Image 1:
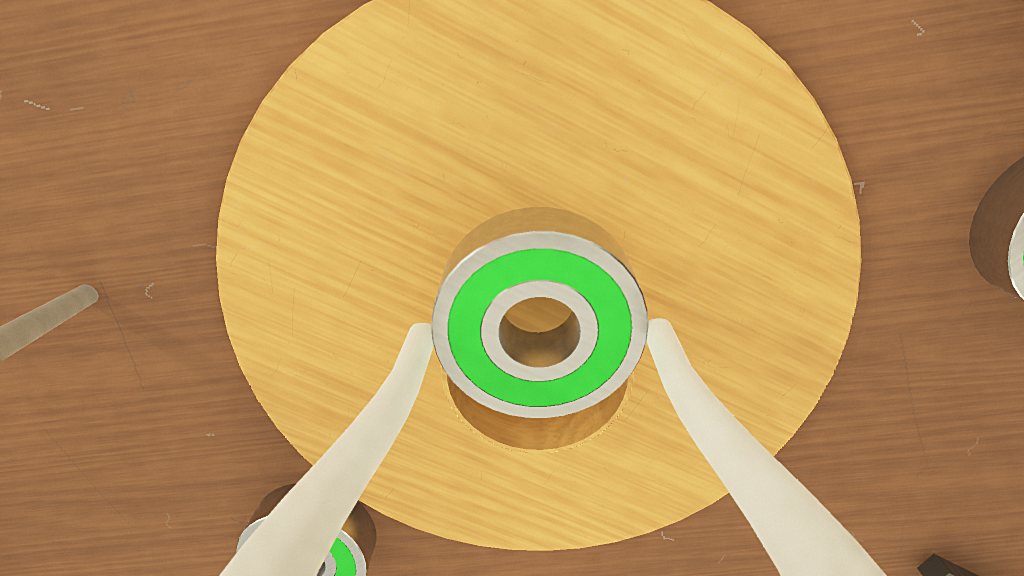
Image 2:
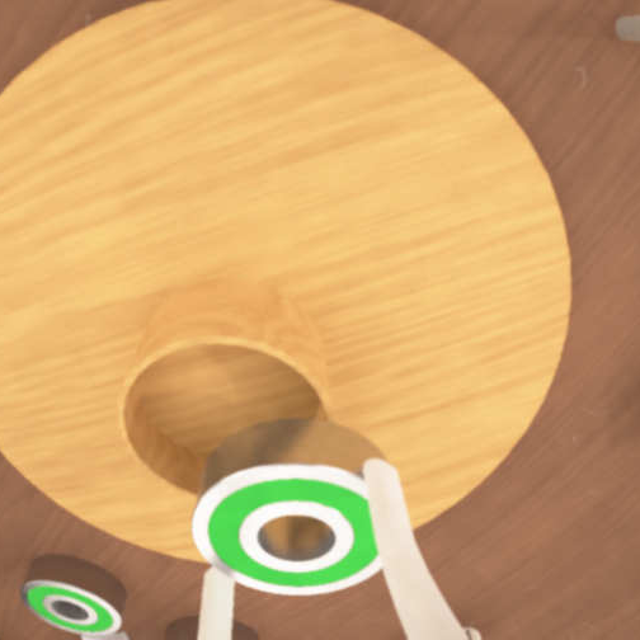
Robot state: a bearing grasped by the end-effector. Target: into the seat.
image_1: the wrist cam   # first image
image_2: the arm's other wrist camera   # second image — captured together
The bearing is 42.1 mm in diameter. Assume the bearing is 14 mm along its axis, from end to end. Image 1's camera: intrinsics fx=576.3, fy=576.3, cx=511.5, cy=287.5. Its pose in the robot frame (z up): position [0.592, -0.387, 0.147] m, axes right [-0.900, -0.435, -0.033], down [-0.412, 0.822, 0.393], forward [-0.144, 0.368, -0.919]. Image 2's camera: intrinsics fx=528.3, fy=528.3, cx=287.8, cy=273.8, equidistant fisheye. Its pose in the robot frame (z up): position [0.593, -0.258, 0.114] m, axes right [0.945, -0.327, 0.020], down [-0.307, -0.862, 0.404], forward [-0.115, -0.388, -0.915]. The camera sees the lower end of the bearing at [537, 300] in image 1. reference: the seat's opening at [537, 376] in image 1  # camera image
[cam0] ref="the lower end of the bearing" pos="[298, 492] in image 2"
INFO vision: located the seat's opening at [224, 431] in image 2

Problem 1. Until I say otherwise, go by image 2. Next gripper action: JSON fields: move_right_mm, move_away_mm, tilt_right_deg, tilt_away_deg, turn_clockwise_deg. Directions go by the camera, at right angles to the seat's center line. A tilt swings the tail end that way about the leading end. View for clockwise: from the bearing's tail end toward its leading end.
{"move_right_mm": -16.0, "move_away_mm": -14.1, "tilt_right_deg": 3, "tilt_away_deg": 1, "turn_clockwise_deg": 0}
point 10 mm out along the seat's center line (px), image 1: [537, 400]
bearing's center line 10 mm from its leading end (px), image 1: [538, 323]
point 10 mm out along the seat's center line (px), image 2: [220, 464]
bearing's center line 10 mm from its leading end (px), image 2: [296, 526]
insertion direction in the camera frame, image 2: [-0.02, -0.40, 0.91]
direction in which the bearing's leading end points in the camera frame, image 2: [0.04, -0.38, 0.92]
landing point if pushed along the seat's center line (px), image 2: [297, 480]
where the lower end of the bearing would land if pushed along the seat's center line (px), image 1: [537, 293]
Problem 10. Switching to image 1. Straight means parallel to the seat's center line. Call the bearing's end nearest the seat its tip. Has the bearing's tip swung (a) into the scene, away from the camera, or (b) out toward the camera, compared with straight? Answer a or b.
b
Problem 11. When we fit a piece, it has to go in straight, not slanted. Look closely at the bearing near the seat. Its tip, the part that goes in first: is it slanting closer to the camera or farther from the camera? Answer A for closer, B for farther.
A
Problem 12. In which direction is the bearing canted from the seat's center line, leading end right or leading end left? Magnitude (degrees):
left, 1 degree
